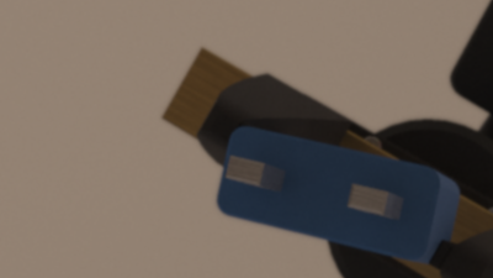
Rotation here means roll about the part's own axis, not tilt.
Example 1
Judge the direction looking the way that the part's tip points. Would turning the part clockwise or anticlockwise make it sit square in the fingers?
Anticlockwise

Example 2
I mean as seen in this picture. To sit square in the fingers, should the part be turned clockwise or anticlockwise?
Clockwise

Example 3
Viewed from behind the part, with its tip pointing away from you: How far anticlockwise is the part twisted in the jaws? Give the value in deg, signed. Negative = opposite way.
-18
